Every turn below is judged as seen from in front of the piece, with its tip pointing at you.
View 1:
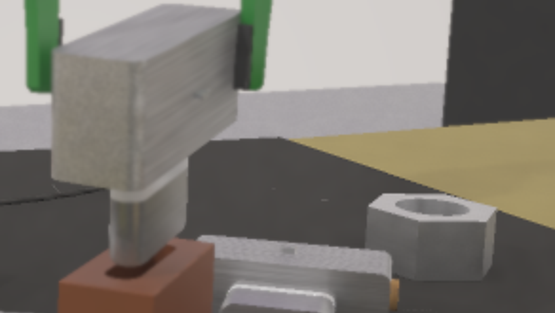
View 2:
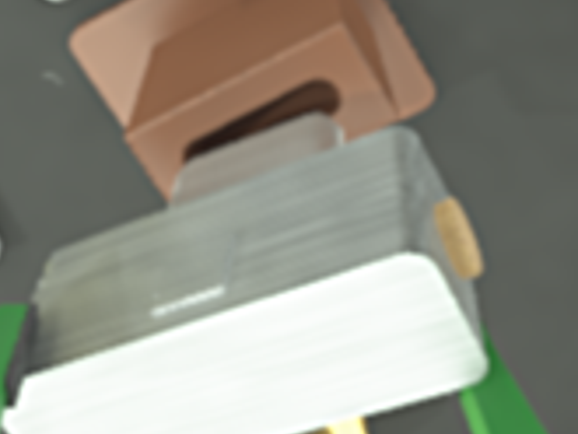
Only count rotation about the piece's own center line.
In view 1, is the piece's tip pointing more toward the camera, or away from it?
Away

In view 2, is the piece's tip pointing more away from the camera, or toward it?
Away

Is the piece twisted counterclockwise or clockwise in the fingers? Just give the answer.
Clockwise
